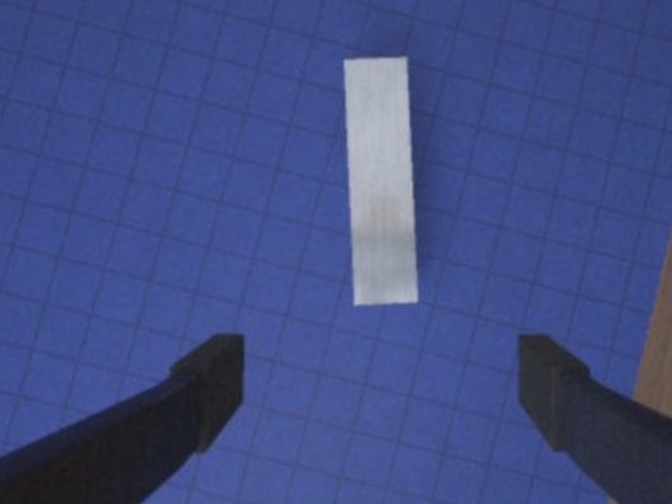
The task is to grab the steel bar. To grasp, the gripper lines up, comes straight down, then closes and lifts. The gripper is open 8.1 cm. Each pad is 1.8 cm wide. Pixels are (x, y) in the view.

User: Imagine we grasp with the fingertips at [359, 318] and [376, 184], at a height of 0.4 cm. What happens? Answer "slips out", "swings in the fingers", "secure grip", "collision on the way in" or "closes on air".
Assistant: collision on the way in
